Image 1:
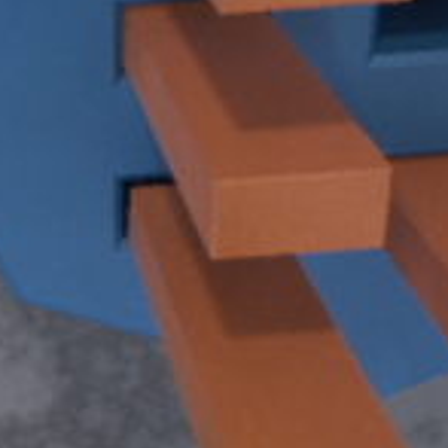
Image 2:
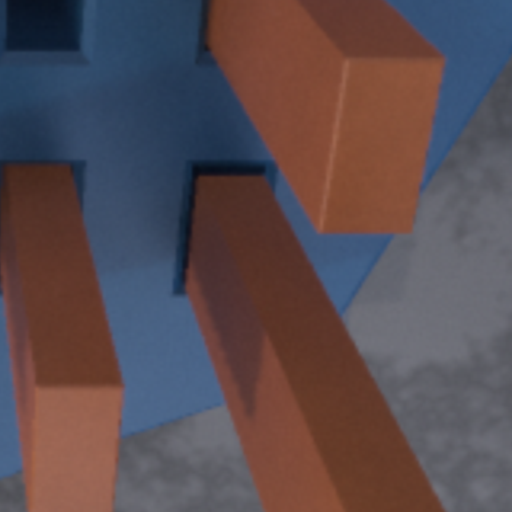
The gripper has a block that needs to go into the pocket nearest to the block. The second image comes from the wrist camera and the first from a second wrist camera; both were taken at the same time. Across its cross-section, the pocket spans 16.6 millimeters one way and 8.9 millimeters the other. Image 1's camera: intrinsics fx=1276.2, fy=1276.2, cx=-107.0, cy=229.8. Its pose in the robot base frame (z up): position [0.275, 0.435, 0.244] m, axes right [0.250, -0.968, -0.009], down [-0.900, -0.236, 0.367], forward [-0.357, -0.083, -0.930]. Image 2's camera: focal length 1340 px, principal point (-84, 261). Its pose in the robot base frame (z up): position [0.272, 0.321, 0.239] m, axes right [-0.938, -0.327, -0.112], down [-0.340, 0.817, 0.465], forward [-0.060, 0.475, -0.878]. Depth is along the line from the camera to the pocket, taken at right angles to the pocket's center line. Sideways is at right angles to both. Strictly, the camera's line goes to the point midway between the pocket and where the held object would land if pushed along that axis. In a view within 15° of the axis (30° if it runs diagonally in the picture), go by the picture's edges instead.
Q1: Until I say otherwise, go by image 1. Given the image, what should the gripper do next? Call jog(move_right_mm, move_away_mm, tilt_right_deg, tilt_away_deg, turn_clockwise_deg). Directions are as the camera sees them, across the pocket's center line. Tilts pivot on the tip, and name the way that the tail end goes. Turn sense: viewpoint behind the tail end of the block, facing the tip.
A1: jog(-0.2, 0.2, 0, 0, 0)
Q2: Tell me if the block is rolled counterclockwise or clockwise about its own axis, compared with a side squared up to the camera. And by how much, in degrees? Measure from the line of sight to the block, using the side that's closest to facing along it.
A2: clockwise, 22 degrees
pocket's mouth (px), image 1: (187, 208)
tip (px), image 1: (190, 210)
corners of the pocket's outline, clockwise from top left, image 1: (124, 183), (253, 173), (249, 234), (123, 243)
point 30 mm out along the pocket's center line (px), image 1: (243, 332)
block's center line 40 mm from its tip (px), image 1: (268, 388)
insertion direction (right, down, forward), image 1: [0.00, -0.47, 0.88]
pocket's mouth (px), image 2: (224, 230)
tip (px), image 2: (223, 233)
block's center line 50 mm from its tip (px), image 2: (333, 484)
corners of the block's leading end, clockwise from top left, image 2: (197, 175), (263, 175), (248, 288), (185, 288)
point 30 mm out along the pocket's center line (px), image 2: (282, 358)
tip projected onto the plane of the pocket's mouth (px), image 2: (221, 229)
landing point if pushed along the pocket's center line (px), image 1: (188, 206)
